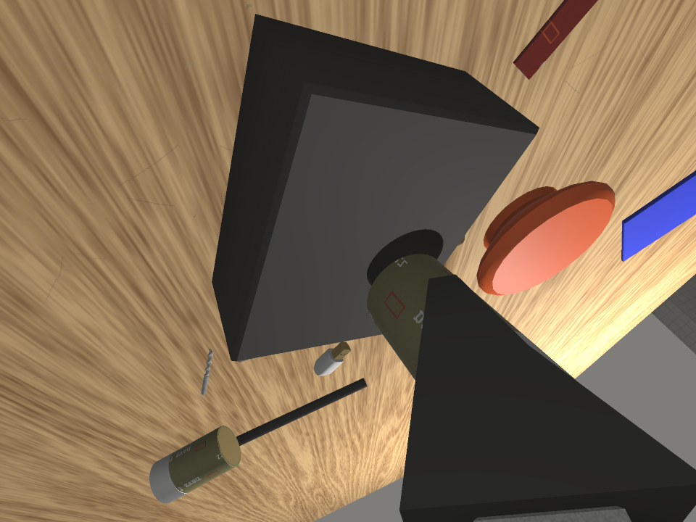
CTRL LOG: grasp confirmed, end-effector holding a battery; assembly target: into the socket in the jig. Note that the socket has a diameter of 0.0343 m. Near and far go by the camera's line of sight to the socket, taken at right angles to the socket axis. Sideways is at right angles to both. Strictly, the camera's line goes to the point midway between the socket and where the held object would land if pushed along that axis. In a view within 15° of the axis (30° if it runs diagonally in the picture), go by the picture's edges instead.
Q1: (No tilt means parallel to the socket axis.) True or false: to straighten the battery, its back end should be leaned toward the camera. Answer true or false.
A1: false
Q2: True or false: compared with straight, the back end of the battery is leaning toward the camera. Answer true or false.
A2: true
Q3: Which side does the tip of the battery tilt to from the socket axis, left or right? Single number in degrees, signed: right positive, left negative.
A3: -8
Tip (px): (406,291)
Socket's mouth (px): (405,261)
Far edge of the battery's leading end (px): (423,314)
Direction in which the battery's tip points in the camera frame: [-0.38, -0.49, 0.79]
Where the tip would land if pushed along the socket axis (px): (390,266)
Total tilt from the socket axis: 17 degrees
